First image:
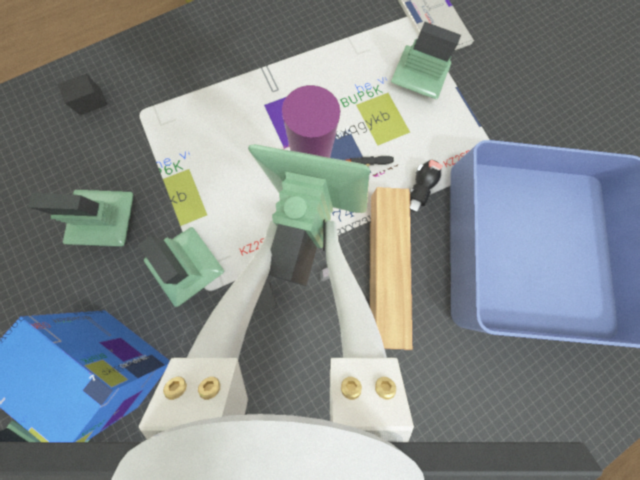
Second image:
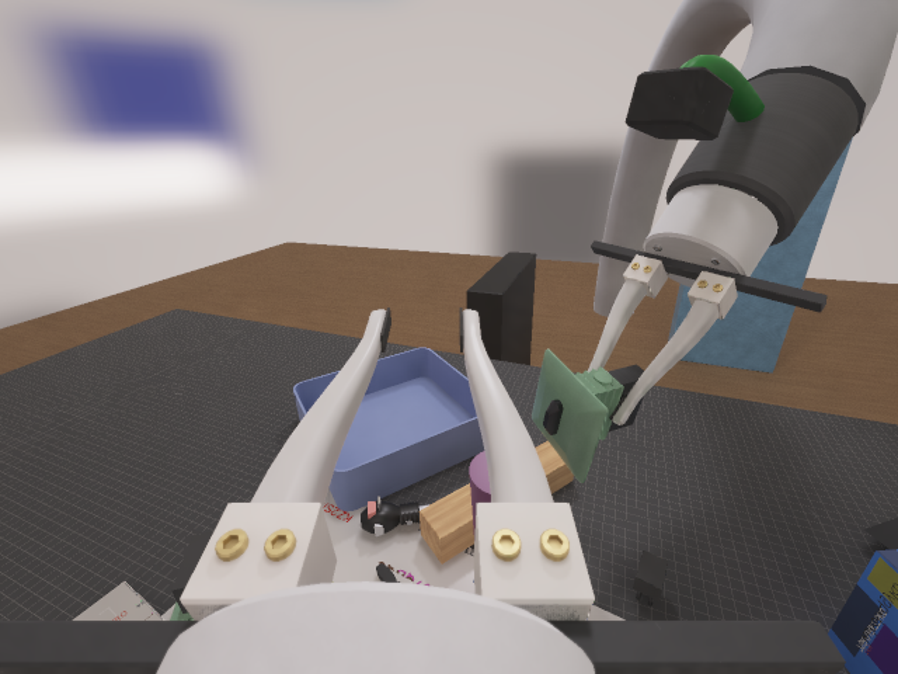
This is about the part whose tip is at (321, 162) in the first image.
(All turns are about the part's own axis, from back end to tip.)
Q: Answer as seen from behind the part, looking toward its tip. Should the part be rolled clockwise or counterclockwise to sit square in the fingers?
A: Clockwise

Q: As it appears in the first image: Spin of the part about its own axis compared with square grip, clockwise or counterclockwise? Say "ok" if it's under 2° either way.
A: Counterclockwise
